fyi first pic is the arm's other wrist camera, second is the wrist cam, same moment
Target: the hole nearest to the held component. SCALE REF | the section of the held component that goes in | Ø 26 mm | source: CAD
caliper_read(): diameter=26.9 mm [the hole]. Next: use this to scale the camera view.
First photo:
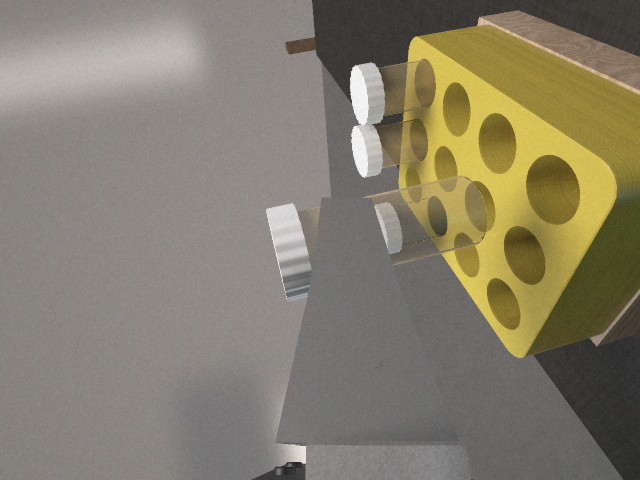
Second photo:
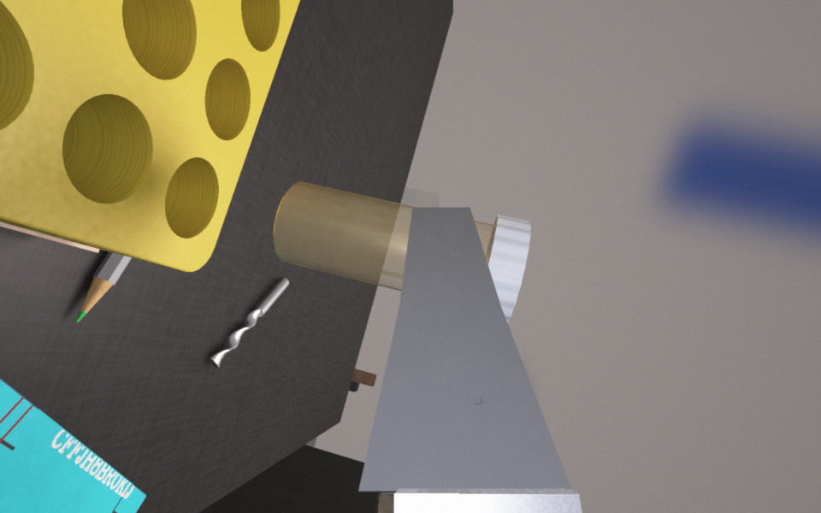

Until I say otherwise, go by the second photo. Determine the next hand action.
It's lined up and straight, so slide it straight in.
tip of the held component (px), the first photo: (468, 210)
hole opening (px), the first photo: (550, 190)
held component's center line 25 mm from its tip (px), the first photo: (404, 225)
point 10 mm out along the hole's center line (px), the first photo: (526, 196)
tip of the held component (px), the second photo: (291, 221)
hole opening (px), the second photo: (194, 198)
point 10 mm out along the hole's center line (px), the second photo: (222, 205)
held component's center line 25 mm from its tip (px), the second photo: (366, 239)
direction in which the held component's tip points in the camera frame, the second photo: [-0.97, -0.23, 0.12]
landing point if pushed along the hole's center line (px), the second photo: (194, 198)
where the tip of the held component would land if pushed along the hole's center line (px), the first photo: (550, 190)
